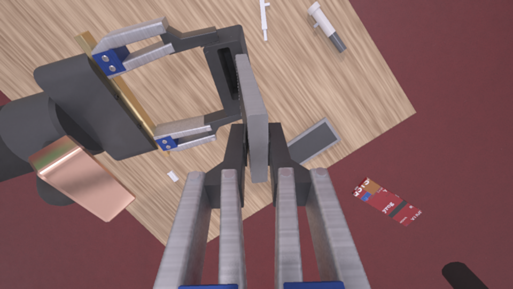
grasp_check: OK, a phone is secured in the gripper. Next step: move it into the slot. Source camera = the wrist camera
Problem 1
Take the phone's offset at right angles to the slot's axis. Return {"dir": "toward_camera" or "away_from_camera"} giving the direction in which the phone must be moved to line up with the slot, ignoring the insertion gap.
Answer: {"dir": "toward_camera"}

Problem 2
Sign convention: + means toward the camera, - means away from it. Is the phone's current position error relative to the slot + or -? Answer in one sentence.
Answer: The error is -.
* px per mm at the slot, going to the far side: 1.0

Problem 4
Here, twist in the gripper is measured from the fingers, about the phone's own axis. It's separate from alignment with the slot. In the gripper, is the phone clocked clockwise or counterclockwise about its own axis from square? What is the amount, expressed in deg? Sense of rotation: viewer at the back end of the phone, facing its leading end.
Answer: 0°
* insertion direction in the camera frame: [-0.02, -0.68, 0.73]

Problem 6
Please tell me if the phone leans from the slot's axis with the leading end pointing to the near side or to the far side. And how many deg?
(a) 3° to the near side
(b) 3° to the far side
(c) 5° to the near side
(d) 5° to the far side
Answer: d
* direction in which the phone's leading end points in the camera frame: [-0.14, -0.62, 0.77]
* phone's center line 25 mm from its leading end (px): (245, 93)
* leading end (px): (243, 82)

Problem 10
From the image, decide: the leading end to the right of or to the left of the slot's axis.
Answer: right

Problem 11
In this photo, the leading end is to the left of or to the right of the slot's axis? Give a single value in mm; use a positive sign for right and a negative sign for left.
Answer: 11
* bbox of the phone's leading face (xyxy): [235, 53, 249, 106]
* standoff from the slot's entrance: 3 mm

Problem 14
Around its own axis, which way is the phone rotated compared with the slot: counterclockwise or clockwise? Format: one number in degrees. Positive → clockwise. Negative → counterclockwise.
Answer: 10

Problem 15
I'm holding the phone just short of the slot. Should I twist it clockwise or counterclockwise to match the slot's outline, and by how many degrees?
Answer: Counterclockwise, 10 degrees.
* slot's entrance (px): (231, 76)
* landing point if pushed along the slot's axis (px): (243, 80)
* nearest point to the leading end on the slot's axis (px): (230, 77)

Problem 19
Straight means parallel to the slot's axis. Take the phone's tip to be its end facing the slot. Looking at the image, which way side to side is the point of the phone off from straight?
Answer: Left

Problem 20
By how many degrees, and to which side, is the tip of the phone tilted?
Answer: 6° to the left
